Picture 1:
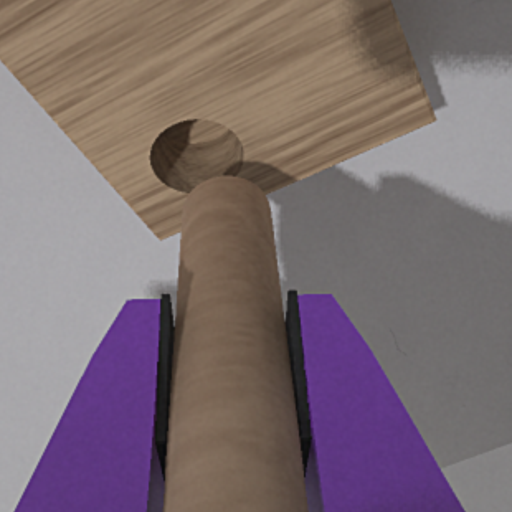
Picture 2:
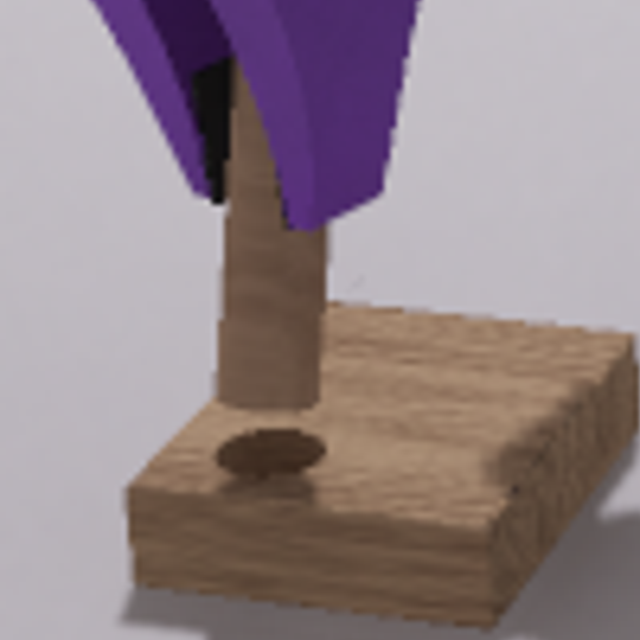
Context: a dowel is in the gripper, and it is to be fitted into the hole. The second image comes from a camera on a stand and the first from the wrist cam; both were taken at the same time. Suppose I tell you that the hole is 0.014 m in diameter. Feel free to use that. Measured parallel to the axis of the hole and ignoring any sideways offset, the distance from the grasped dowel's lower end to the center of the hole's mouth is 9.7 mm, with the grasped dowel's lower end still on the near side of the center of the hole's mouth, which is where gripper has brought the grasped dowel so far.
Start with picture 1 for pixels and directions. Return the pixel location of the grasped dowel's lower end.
(226, 215)

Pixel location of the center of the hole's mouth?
(196, 158)

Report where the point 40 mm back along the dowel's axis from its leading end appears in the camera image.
(232, 428)

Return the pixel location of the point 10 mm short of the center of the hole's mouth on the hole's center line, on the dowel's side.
(199, 203)

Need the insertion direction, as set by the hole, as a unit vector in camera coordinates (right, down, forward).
[-0.05, -0.75, 0.66]

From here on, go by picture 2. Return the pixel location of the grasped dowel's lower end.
(266, 398)

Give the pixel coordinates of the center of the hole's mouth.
(269, 453)

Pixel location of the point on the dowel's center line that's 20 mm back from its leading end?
(276, 240)

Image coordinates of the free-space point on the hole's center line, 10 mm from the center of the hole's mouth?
(264, 380)

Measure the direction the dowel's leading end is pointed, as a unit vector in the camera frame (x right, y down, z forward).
[-0.09, 0.97, 0.23]

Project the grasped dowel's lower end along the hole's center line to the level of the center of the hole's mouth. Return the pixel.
(272, 469)

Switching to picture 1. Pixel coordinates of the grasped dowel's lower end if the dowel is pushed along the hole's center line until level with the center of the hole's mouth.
(222, 171)

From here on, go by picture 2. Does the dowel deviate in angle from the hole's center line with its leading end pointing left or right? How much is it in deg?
Left, 8°

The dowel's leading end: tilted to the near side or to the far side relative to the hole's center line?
Near side

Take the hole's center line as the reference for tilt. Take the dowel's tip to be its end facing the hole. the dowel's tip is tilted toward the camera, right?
yes

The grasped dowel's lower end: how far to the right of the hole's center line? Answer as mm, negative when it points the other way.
0.2

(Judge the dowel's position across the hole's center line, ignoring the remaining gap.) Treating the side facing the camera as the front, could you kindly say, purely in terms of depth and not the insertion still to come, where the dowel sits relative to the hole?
In front of it
